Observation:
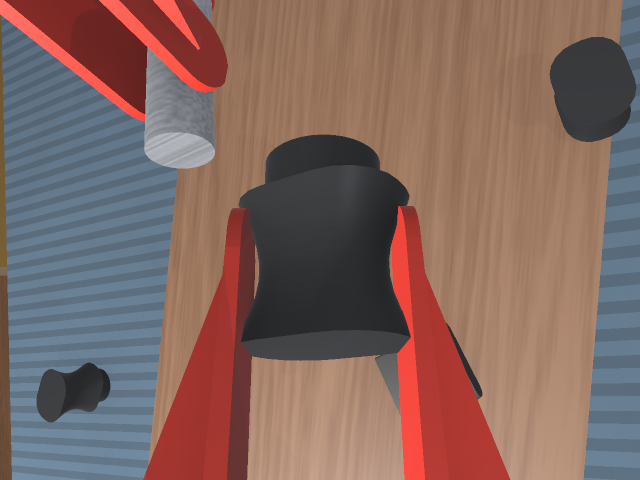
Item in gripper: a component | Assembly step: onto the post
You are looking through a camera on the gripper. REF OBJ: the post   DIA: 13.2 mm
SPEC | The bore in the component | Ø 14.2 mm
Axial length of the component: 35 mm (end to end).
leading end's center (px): (322, 165)
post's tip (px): (180, 151)
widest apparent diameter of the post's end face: 71 px
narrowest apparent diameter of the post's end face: 36 px
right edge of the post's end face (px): (214, 150)
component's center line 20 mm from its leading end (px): (323, 264)
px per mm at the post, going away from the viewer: 2.9
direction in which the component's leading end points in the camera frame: [-0.01, -0.93, 0.37]
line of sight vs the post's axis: 59°
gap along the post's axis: 5.3 mm
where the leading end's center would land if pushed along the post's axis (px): (319, 141)
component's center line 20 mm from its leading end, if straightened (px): (333, 263)
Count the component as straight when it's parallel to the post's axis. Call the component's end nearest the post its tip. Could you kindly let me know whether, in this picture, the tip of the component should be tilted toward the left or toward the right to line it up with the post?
The tip should be tilted toward the left.
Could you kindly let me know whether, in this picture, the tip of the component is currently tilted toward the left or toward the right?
The tip is tilted toward the right.
